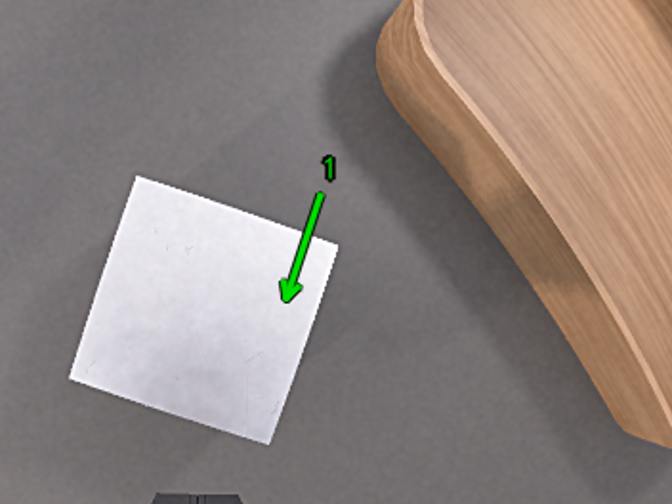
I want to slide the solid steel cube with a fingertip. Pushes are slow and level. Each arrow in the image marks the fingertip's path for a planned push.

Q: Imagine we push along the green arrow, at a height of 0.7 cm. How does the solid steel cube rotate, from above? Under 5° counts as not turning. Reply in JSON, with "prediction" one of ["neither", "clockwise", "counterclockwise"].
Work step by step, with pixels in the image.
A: The push goes from [320, 195] to [286, 298].
In the image, it goes mostly down.
The center of mass is at [201, 308].
The push's line passes right of the center of mass.
Pushing down, right of the center of mass, turns it clockwise.
Answer: {"prediction": "clockwise"}
